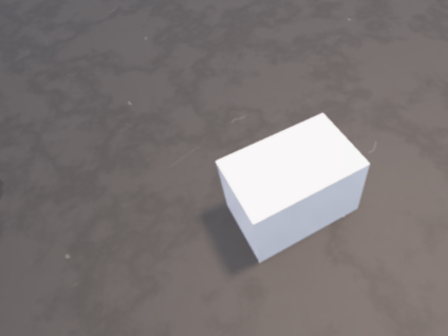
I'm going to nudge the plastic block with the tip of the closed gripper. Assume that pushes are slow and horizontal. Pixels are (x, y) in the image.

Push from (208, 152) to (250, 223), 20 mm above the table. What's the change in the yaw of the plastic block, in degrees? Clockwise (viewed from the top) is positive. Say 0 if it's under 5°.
-46
